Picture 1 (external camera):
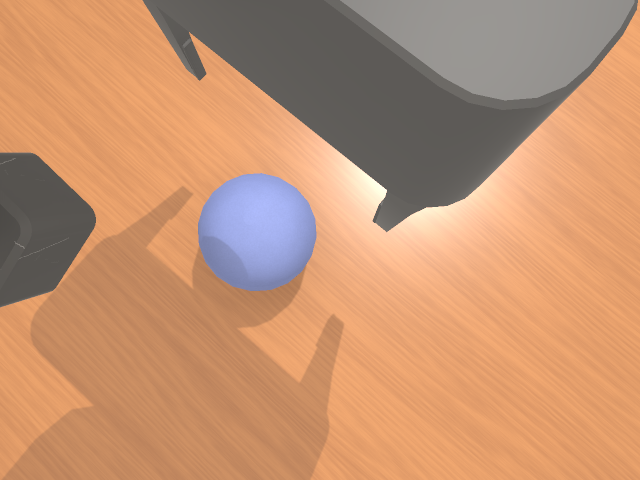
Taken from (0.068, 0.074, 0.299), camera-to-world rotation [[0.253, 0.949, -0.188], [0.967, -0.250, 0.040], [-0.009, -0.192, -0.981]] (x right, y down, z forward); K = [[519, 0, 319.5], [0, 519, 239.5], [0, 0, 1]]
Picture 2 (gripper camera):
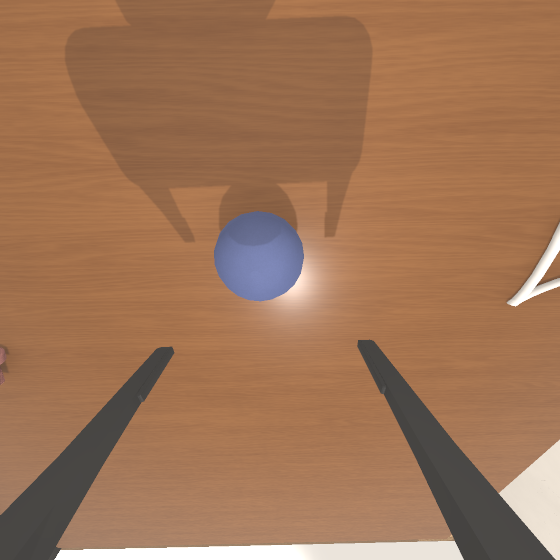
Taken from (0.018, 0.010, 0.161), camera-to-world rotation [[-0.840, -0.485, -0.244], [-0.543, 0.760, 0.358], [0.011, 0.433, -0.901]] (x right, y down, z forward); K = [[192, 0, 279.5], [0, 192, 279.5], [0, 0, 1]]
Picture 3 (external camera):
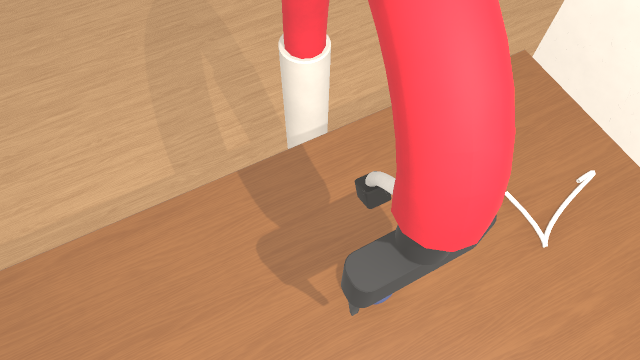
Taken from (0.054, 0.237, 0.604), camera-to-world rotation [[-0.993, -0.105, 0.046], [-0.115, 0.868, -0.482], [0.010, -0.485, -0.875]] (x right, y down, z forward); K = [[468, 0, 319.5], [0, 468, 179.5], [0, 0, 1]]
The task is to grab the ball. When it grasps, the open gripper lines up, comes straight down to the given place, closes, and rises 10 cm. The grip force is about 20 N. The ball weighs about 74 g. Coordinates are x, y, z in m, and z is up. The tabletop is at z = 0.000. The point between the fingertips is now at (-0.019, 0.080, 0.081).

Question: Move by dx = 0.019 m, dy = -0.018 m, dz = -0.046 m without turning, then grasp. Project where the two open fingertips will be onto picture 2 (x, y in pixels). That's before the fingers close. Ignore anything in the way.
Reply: (188, 274) and (330, 268)

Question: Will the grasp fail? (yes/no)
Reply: no
